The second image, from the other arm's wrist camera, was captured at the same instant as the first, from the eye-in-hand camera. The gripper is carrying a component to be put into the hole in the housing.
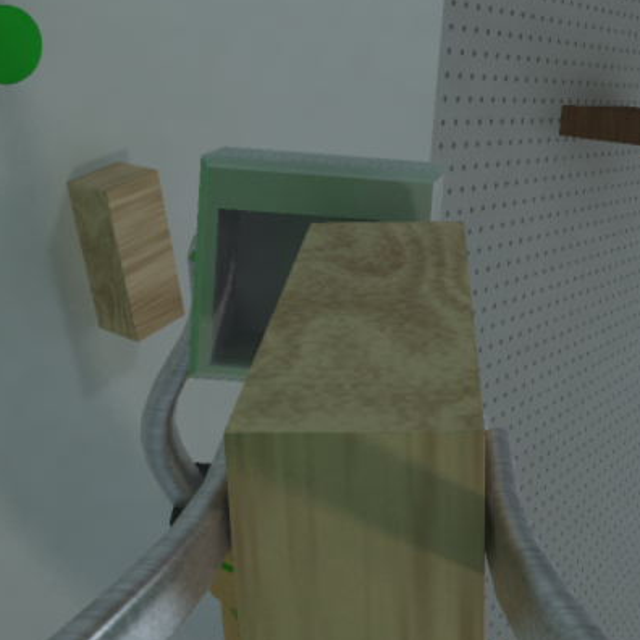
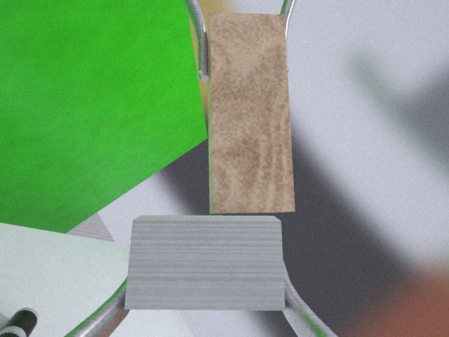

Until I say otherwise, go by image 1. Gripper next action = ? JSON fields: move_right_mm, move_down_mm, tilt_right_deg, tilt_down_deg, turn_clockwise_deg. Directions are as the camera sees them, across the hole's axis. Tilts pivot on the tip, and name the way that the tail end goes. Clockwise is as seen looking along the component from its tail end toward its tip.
{"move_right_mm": -22.1, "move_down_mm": 1.1, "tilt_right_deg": 2, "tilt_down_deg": -9, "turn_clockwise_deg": 5}
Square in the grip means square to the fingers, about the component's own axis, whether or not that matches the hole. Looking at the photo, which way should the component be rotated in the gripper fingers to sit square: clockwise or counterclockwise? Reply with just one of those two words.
clockwise
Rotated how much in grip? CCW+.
+3°
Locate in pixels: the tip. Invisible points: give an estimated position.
(388, 293)
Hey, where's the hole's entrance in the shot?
(293, 293)
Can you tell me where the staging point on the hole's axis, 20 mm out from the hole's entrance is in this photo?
(283, 314)
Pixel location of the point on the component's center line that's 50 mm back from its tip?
(375, 402)
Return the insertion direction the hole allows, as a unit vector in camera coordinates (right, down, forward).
[-0.01, -0.08, 1.00]
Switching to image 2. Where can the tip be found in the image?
(248, 212)
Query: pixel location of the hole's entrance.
(199, 223)
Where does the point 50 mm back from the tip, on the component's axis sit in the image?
(244, 108)
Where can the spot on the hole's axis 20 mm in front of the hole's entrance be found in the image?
(201, 180)
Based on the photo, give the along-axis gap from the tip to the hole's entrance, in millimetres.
5.2 mm
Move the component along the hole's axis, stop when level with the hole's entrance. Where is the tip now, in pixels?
(248, 224)
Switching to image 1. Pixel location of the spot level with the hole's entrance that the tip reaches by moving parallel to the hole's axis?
(389, 288)
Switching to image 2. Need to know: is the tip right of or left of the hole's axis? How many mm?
Right, 21.9 mm
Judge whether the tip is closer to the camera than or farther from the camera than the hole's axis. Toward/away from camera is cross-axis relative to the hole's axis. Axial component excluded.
Farther
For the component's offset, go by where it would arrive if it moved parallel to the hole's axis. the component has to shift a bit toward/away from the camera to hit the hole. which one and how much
toward, 2.7 mm
